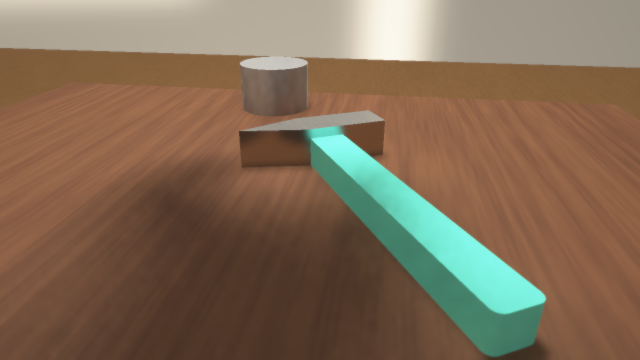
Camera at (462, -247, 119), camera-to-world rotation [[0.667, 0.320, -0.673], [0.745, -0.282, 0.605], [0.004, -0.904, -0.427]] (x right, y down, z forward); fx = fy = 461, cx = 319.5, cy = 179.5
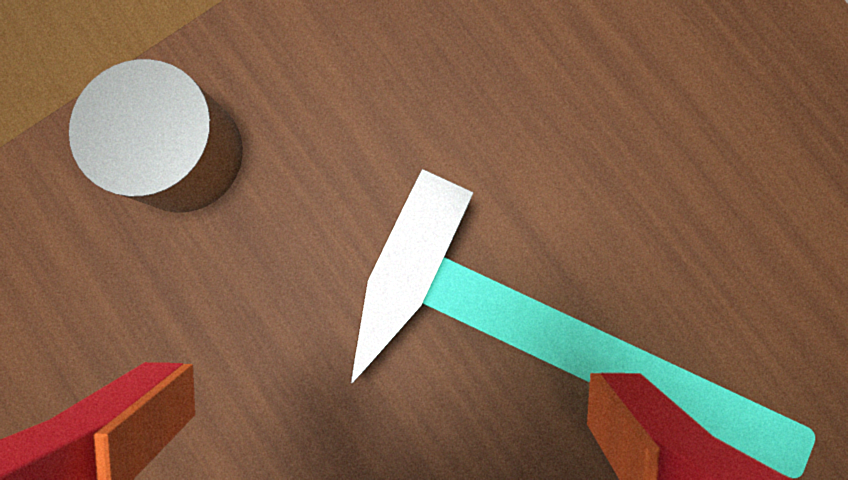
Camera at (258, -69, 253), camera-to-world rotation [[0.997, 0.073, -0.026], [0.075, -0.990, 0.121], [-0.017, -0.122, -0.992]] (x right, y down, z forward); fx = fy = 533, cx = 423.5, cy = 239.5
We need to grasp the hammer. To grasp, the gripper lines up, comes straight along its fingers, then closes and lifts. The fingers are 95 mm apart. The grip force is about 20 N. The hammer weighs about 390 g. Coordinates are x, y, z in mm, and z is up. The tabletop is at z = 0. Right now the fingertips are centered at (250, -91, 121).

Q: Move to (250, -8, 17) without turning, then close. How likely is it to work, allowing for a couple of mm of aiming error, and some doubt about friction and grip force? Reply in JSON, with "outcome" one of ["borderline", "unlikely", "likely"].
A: {"outcome": "unlikely"}

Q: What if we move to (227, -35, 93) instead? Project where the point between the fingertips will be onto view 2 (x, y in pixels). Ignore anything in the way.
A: (337, 187)

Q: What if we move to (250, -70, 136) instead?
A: (392, 309)

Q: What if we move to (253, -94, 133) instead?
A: (402, 420)

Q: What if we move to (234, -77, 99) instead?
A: (343, 330)

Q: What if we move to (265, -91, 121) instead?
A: (453, 398)

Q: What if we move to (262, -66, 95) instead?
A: (445, 296)

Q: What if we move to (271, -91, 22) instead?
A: (458, 359)
